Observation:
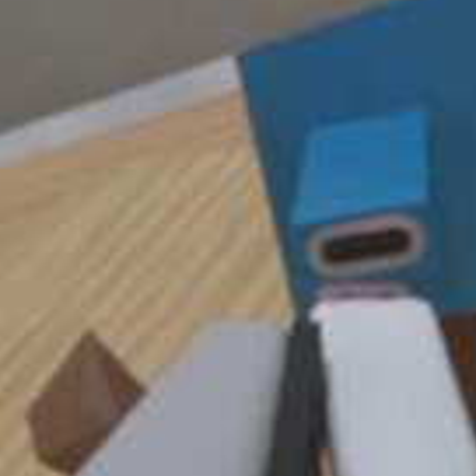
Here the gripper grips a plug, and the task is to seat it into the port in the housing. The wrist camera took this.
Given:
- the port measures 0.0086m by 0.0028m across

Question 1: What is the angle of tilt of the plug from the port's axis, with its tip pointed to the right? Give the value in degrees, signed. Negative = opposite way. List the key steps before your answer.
Tip at [362, 295]
30 mm back along its center line: [401, 450]
If it were straight, that would be at [351, 458]
The difference has a component of 50.0 px to the right
At about 13.63 px/mm, that's 50.0 / 13.63 = 3.7 mm
Its back end leans asin(3.7 / 30) = 7° that way, so its tip points to the left
Answer: -7
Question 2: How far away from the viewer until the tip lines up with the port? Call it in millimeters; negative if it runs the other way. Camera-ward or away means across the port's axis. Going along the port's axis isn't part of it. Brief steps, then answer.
Tip at [362, 295], port at [365, 246]
Gap along the axis ≈ 6.7 mm
Pushed straight in, it lands at [365, 266]
Its miss has a component of 20.2 px away from the viewer
Scale that way ≈ 10.05 px/mm
Offset = 20.2 / 10.05 = 2.0 mm
Answer: -2.0
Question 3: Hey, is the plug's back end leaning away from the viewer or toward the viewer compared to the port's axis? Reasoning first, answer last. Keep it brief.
Tip at [362, 295]
30 mm back along its center line: [401, 450]
If it were straight, that would be at [351, 458]
The difference has a component of 10.1 px toward the viewer
At about 11.93 px/mm, that's 10.1 / 11.93 = 0.8 mm
Its back end leans asin(0.8 / 30) = 2° that way, so its tip points away from the viewer
Answer: toward
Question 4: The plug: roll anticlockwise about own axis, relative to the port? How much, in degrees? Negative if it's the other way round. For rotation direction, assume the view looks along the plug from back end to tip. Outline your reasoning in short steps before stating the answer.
Across its tip, its midline runs from [317, 297] to [408, 294]
Matched to the port, that would run from [318, 305] to [407, 285]
So it's rolled about 11° clockwise
Answer: -11
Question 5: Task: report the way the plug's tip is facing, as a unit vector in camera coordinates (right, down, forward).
[-0.08, -0.45, 0.89]
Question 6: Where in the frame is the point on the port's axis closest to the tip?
[363, 274]
